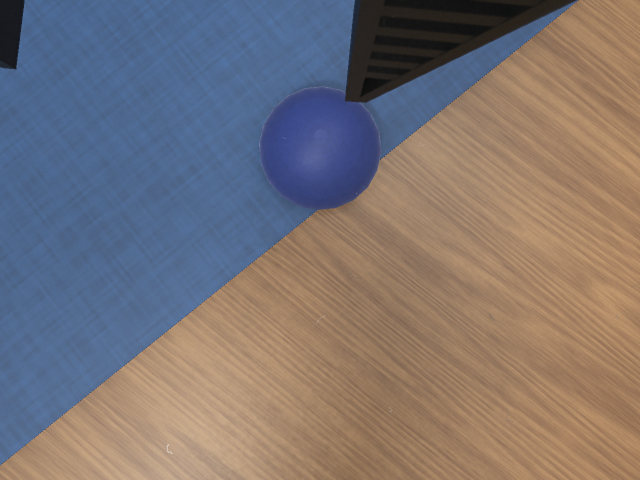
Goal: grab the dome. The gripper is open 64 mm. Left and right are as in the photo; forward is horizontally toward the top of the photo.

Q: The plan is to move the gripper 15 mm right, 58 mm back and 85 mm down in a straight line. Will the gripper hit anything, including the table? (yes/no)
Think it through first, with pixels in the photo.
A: Path of the gripper's tip: [185, 40] to [285, 309]
Height above the table: 103 mm to 18 mm
Nothing is in the way.
Answer: no
